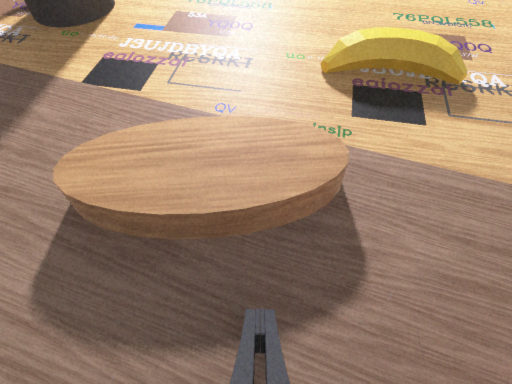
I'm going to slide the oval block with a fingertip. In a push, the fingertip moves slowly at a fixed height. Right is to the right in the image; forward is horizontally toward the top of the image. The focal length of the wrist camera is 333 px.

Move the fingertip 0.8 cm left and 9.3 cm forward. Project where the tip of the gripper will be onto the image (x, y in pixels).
(246, 171)

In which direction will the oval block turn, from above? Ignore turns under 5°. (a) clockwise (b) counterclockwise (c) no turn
b

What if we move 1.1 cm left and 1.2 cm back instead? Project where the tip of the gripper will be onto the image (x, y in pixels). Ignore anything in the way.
(236, 343)

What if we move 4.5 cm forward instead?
(259, 236)
